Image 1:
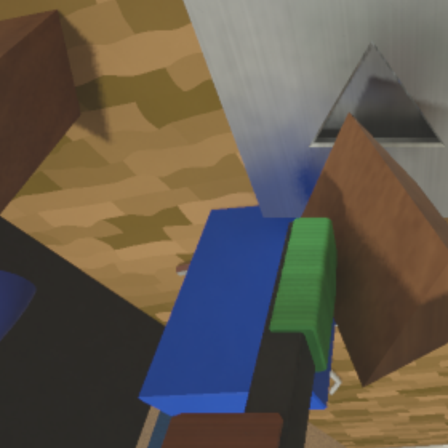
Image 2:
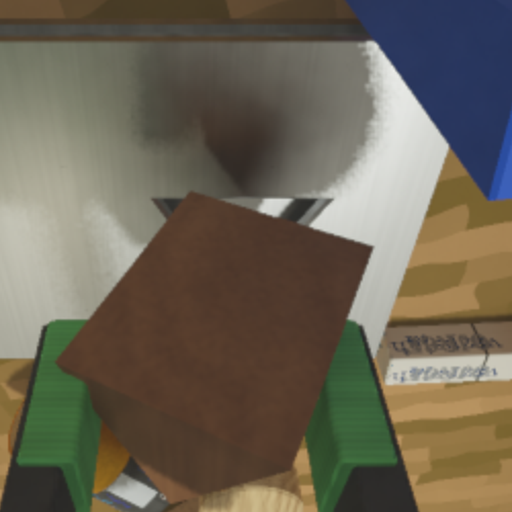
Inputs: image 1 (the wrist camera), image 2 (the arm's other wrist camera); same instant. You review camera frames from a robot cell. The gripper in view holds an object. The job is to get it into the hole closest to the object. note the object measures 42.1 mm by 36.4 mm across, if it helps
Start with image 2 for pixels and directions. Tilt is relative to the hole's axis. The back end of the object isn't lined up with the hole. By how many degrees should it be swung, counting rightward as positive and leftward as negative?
+27°

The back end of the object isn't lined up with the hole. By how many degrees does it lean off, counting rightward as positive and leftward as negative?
-27°

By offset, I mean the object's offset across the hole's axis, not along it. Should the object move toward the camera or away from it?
away

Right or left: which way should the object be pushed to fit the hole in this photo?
It should be pushed to the left.

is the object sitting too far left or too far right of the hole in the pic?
too far right
